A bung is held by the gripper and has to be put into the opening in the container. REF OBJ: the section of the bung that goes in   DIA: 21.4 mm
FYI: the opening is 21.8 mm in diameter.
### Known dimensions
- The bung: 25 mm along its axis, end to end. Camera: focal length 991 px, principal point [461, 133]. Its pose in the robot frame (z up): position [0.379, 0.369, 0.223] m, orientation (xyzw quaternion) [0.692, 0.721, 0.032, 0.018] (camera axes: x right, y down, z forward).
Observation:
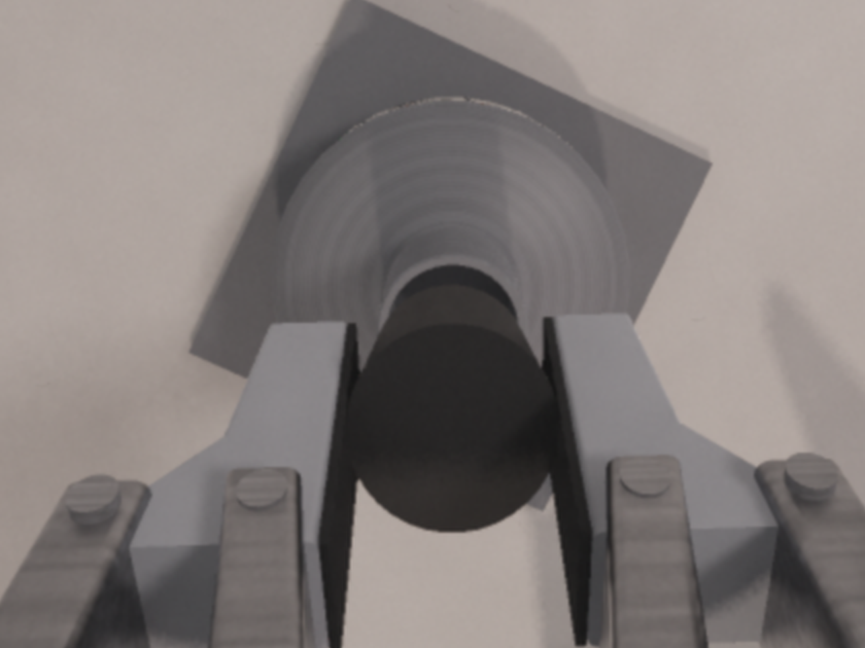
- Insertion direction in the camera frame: [-0.02, -0.07, 1.00]
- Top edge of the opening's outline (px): [452, 264]
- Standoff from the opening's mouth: 33.0 mm

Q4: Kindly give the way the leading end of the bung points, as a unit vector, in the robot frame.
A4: [0.01, 0.00, -1.00]
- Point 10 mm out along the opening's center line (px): [453, 347]

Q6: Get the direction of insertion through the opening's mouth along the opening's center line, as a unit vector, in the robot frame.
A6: [0.00, 0.00, -1.00]

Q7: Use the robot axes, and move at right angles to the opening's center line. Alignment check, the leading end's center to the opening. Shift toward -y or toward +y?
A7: +y

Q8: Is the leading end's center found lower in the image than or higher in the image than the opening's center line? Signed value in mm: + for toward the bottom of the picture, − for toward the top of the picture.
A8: -4.8

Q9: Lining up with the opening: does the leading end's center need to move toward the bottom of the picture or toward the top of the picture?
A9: Down

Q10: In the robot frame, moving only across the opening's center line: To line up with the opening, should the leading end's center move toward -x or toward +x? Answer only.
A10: +x
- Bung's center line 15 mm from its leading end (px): [452, 398]
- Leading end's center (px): [451, 361]

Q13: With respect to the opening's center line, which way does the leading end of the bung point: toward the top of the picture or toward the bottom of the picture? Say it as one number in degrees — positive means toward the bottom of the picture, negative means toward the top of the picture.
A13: 0.8

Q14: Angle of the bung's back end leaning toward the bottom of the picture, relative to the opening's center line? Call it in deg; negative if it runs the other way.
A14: -0.8
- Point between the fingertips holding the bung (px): [451, 369]
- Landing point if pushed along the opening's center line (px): [449, 300]
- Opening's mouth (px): [452, 329]
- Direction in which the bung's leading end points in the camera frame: [-0.02, -0.06, 1.00]

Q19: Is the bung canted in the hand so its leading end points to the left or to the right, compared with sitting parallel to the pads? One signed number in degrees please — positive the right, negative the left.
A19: 0.0
